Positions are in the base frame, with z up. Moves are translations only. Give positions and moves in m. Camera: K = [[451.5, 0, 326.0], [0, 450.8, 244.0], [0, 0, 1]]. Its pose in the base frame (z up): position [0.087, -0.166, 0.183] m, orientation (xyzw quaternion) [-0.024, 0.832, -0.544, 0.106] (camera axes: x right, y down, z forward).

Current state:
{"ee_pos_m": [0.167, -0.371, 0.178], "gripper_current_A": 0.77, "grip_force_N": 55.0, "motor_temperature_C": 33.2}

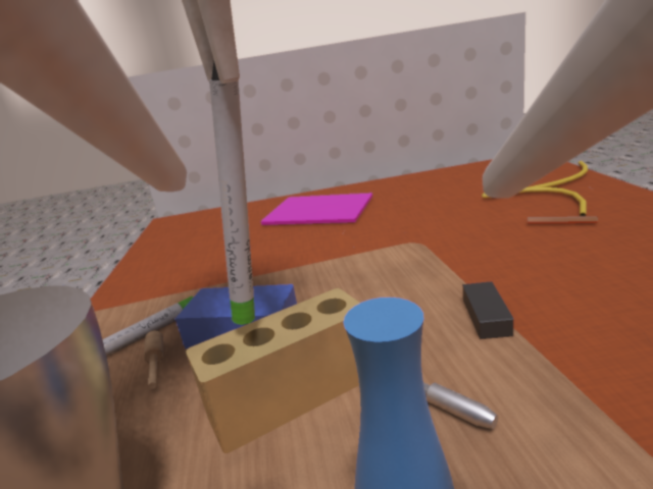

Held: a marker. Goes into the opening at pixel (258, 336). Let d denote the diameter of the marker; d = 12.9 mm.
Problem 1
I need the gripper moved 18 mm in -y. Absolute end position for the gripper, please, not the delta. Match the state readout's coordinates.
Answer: [0.167, -0.389, 0.178]
